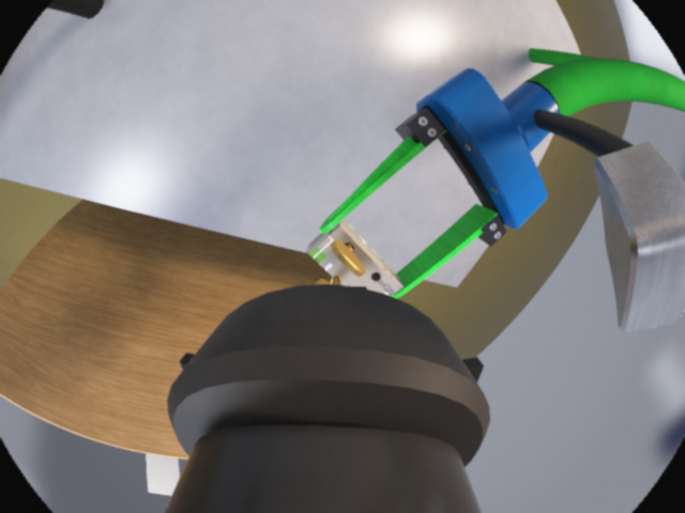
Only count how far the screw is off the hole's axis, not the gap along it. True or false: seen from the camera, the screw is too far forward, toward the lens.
True
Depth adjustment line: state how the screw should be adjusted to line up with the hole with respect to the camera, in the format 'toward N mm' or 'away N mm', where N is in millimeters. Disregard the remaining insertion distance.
away 3.8 mm
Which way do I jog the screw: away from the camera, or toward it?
away
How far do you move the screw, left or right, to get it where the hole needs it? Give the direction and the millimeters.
25.9 mm right
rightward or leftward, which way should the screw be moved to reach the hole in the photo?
rightward
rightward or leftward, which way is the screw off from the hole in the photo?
leftward
